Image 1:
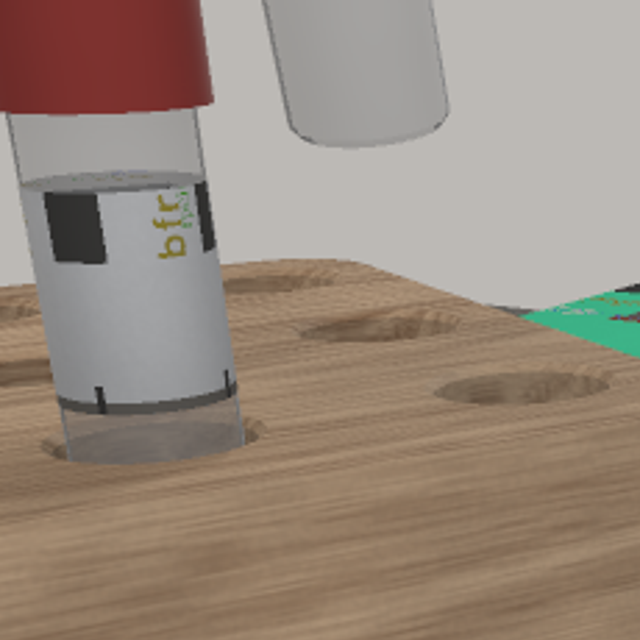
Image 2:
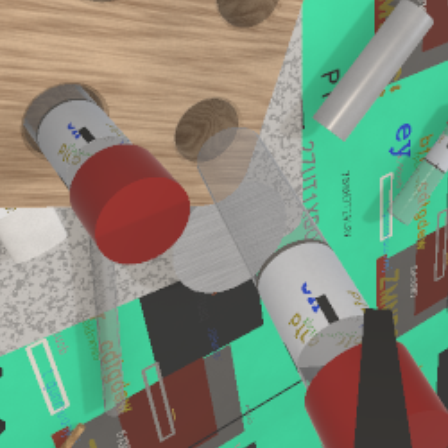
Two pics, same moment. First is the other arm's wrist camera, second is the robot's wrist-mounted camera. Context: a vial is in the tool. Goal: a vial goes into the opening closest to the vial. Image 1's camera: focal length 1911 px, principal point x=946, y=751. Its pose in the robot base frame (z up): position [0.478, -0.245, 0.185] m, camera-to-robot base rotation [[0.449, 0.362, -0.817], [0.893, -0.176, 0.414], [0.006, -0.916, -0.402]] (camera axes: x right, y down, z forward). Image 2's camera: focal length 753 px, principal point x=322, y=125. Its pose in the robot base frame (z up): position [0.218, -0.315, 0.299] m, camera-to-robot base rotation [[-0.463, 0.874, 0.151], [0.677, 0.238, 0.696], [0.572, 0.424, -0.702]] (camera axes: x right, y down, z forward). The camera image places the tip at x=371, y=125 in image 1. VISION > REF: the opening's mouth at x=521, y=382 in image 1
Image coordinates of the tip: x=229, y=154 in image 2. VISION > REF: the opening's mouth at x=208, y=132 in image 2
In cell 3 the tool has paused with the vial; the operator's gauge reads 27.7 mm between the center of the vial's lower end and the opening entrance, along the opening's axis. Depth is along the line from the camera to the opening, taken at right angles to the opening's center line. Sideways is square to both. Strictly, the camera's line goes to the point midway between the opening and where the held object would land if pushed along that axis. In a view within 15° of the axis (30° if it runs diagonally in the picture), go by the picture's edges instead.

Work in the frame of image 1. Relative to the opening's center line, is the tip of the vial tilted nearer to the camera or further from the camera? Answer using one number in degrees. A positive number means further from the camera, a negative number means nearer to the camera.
+11
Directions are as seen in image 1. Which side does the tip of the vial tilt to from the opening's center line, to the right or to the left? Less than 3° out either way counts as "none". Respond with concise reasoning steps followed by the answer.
Tip at x=371, y=125
10 mm back along its center line: x=352, y=27
If it were straight, that would be at x=360, y=24
The difference has a component of 7.1 px to the left
At about 10.08 px/mm, that's 7.1 / 10.08 = 0.7 mm
Its rear end leans asin(0.7 / 10) = 4° that way, so its tip points to the right
So: right
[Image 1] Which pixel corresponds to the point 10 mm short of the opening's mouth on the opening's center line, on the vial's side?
x=514, y=292
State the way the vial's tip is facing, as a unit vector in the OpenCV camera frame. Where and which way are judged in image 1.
[0.02, 0.82, 0.58]
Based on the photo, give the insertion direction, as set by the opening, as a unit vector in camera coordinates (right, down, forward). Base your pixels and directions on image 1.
[-0.01, 0.92, 0.40]
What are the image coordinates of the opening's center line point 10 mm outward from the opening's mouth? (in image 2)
x=226, y=148
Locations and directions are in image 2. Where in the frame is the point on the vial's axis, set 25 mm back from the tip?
x=267, y=220
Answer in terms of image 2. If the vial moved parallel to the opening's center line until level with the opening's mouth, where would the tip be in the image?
x=178, y=106
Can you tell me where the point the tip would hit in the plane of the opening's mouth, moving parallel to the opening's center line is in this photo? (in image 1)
x=399, y=385
